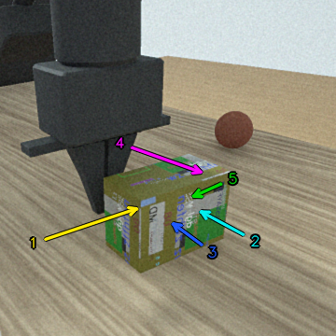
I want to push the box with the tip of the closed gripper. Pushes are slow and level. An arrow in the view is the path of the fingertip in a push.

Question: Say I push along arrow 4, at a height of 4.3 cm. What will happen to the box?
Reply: It slides, and turns clockwise by about 25° (seen from above).
